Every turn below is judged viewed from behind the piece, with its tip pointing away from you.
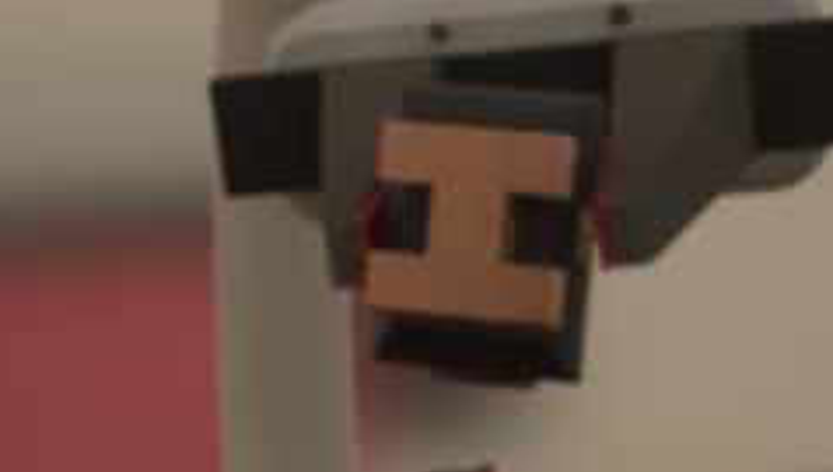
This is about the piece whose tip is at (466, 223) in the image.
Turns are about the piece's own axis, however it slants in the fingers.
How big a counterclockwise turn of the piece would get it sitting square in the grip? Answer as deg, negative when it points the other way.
-10
